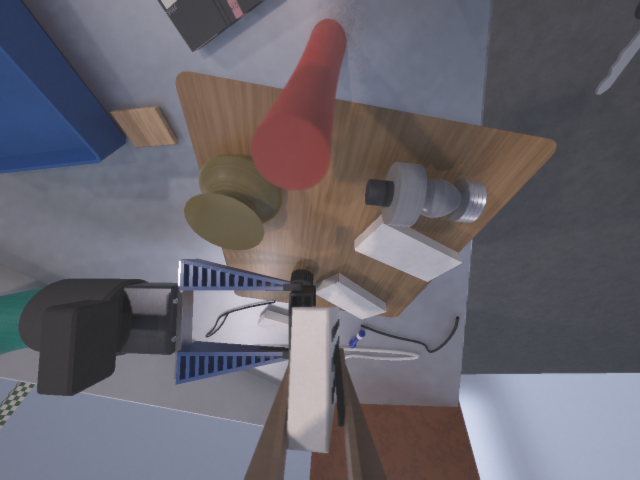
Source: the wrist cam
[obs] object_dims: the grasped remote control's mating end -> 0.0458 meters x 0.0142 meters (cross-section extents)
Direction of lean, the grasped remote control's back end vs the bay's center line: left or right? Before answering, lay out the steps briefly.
Tip at (330, 336)
50 mm back along its center line: (324, 347)
If it were straight, that would be at (334, 366)
The difference has a component of 11.0 px left
At about 1.71 px/mm, that's 11.0 / 1.71 = 6.4 mm
Its back end leans asin(6.4 / 50) = 7° that way, so its tip points right
Answer: left
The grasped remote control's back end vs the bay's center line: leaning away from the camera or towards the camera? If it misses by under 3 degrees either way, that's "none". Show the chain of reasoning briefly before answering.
If it were straight, the grasped remote control would be seen about 19° from end-on
It's seen about 8° from end-on
Its back end leans 19 - 8 = 11° towards the camera, so its tip points away from the camera
Answer: towards
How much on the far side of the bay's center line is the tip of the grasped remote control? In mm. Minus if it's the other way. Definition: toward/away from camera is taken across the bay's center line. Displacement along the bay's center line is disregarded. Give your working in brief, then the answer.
Tip at (330, 336), bay at (301, 325)
Gap along the axis ≈ 10.6 mm
Pushed straight in, it lands at (329, 331)
Its miss has a component of 5.0 px away from the camera
Scale that way ≈ 1.21 px/mm
Offset = 5.0 / 1.21 = 4.1 mm
Answer: +4.1
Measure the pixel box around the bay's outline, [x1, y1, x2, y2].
[291, 296, 310, 353]
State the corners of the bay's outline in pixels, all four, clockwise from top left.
(292, 296), (310, 296), (310, 353), (291, 353)
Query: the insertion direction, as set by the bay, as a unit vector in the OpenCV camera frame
[0.00, 0.07, 1.00]
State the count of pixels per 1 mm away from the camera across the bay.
1.2
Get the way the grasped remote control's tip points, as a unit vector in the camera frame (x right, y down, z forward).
[0.12, 0.27, 0.96]
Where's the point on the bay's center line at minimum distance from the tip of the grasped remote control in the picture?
(299, 329)
